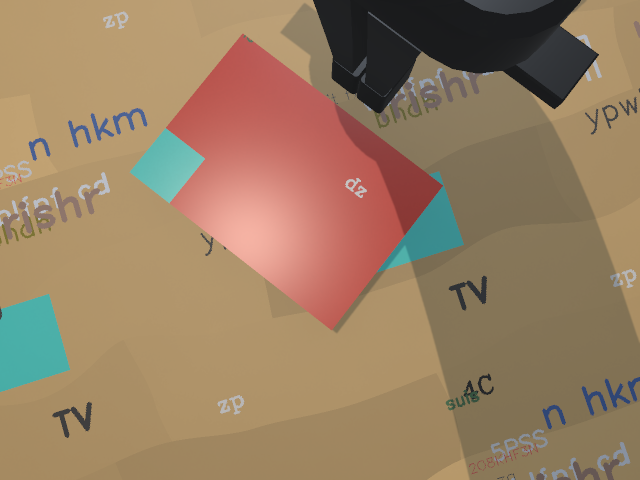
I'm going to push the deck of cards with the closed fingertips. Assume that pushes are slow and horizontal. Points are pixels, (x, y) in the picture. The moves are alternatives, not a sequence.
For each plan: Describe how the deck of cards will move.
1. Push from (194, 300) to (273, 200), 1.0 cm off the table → It slides along with almost no turn.
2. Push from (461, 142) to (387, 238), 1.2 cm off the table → It slides, and turns clockwise by about 30° (seen from above).
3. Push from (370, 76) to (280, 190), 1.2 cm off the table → It slides along with almost no turn.
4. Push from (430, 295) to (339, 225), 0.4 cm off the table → It slides along with almost no turn.
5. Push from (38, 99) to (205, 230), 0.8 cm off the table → It slides, and turns counterclockwise by about 25° (seen from above).
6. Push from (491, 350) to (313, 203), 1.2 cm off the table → It slides along with almost no turn.
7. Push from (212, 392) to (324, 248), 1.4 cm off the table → It slides, and turns counterclockwise by about 20° (seen from above).
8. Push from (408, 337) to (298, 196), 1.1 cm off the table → It slides along with almost no turn.
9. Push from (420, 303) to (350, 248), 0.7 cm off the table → It slides along with almost no turn.
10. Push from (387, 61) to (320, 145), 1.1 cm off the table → It slides along with almost no turn.
